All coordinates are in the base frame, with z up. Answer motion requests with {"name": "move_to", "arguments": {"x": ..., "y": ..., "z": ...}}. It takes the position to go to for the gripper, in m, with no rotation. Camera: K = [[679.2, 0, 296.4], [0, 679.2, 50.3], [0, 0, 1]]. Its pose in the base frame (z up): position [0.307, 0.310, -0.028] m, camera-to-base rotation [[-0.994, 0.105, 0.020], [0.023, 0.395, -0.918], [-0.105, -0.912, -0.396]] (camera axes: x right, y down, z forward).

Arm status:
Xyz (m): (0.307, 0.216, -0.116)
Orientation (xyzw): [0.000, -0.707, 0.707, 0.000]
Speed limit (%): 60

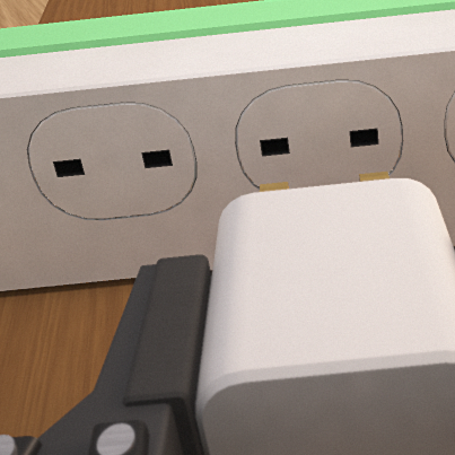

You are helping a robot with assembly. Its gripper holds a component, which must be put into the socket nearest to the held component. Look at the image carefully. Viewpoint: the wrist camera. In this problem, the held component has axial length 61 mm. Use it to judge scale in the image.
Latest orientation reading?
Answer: [0.000, -0.707, 0.707, 0.000]
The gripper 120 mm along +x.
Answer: {"name": "move_to", "arguments": {"x": 0.427, "y": 0.216, "z": -0.116}}
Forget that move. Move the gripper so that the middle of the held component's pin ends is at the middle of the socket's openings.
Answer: {"name": "move_to", "arguments": {"x": 0.307, "y": 0.199, "z": -0.116}}
